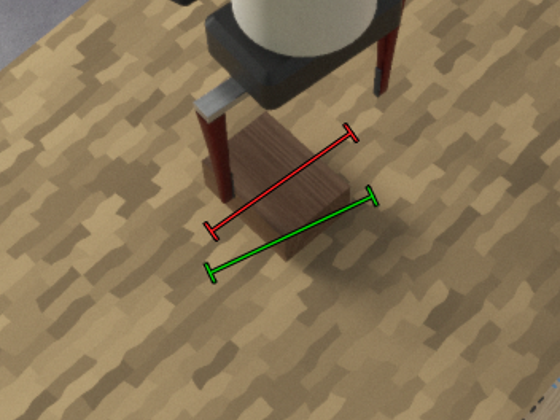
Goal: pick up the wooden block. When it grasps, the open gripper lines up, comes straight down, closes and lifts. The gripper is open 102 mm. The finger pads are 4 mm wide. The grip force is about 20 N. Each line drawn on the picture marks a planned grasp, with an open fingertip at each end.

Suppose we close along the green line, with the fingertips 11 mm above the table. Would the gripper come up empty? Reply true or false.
true
